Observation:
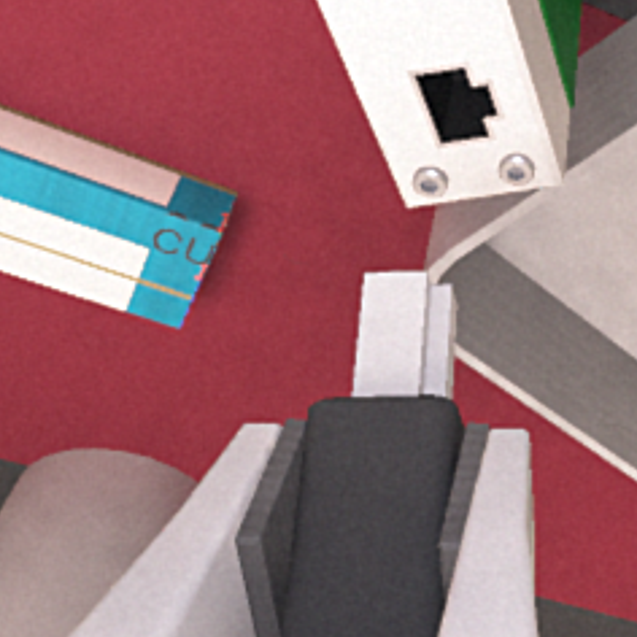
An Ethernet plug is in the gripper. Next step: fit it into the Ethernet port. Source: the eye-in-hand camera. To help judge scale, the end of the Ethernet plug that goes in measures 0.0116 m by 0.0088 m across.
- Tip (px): (404, 294)
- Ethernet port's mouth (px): (452, 106)
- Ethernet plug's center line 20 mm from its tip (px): (390, 471)
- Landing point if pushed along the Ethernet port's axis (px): (447, 94)
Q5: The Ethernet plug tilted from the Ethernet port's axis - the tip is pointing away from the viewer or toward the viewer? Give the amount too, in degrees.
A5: 16.3° toward
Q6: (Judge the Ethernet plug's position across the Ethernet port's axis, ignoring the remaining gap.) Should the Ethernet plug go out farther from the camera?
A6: Yes
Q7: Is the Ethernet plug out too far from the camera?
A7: No
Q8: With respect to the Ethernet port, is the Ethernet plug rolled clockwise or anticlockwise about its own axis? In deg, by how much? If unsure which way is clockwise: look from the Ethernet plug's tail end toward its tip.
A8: 11.1° clockwise
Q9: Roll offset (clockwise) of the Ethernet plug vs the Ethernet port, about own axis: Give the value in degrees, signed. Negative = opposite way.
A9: +11.1
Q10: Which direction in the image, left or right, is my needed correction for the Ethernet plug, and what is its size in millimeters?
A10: Right, 1 mm
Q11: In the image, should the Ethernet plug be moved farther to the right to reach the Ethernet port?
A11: Yes
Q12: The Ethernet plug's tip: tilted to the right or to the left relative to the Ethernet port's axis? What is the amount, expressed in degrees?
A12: 6.6° left
